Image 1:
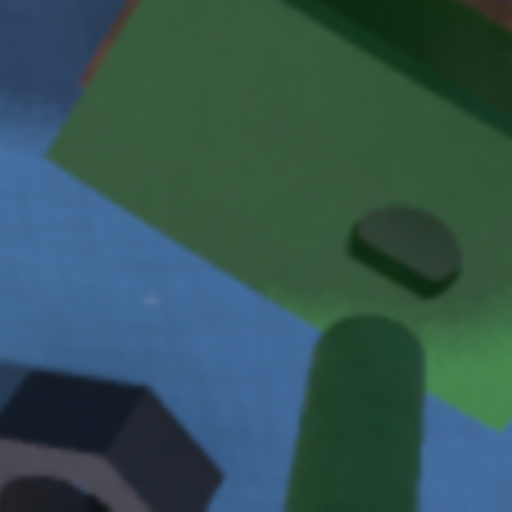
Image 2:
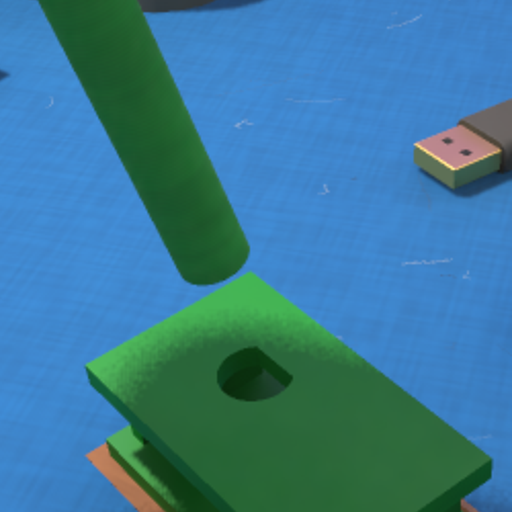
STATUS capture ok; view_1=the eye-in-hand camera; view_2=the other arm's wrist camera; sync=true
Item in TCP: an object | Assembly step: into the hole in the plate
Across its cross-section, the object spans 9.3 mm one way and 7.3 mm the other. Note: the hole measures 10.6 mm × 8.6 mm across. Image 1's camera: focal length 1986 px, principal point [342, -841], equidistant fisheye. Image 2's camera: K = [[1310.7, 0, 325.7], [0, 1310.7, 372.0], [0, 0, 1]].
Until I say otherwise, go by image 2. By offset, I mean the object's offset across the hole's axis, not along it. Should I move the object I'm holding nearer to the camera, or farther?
I should move it farther.
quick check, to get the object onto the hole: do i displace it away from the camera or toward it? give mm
away from the camera, 1.1 mm
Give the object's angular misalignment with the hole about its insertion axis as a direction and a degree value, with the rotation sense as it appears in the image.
anticlockwise 28 deg
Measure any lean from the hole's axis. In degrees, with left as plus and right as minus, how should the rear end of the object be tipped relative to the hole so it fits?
-13°
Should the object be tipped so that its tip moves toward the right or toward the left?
Its tip should move toward the left.
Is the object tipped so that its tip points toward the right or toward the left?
Its tip points toward the right.
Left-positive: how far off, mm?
2.8 mm
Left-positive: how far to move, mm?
-2.8 mm
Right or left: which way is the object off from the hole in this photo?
It's off to the left.
